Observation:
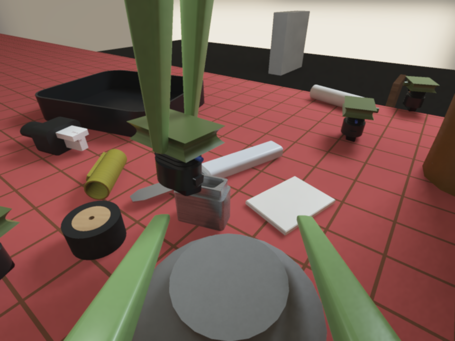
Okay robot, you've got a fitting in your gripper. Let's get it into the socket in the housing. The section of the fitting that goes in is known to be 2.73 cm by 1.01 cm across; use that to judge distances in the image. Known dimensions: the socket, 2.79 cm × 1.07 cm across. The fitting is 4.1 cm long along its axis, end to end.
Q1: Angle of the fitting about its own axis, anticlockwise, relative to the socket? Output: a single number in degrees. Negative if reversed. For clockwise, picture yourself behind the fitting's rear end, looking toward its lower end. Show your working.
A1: Across its lower end, its midline runs from (174,190) to (185,183)
Matched to the socket, that would run from (176,191) to (183,183)
So it's rolled about 18° clockwise
Answer: -18

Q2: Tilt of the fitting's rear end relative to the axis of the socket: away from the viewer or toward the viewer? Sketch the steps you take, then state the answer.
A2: If it were straight, the fitting would be seen about 54° from end-on
It's seen about 57° from end-on
Its rear end leans 57 - 54 = 3° away from the viewer, so its lower end points toward the viewer
Answer: away

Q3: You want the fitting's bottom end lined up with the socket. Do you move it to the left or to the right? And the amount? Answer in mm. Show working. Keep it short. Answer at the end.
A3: Lower end at (180,187), socket at (201,180)
Gap along the axis ≈ 4.9 mm
Pushed straight in, it lands at (180,193)
Its miss has a component of 22.1 px to the left
Scale that way ≈ 1.55 px/mm
Offset = 22.1 / 1.55 = 14.3 mm
Answer: right, 14.3 mm

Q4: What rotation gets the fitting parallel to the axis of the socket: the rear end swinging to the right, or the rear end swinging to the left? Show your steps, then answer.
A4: Lower end at (180,187)
30 mm back along its center line: (177,142)
If it were straight, that would be at (174,143)
The difference has a component of 2.4 px to the right
At about 1.82 px/mm, that's 2.4 / 1.82 = 1.3 mm
Its rear end leans asin(1.3 / 30) = 2° that way, so its lower end points to the left
Answer: left

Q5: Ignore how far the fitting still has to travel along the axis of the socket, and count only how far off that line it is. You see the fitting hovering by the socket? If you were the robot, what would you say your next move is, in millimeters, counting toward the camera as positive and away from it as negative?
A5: -12.2 mm

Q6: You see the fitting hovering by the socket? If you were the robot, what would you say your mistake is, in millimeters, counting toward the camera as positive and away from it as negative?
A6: +12.2 mm
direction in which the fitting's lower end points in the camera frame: [-0.04, 0.86, 0.51]
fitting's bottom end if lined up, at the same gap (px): (201,174)
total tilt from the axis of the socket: 4°
